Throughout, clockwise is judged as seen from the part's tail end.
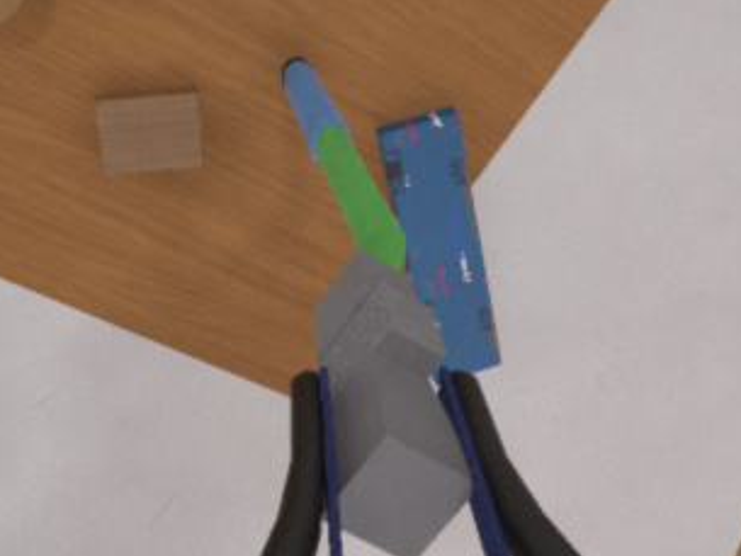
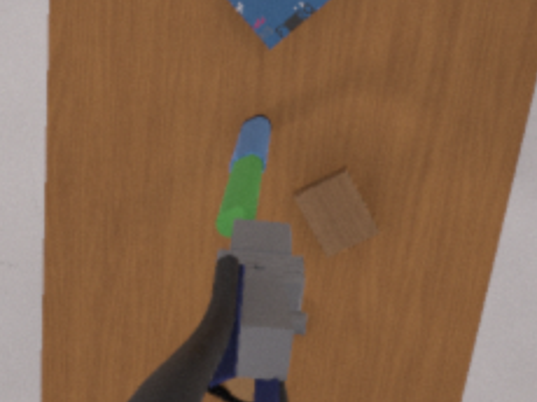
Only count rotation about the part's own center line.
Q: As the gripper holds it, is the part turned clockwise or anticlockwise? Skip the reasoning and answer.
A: Clockwise
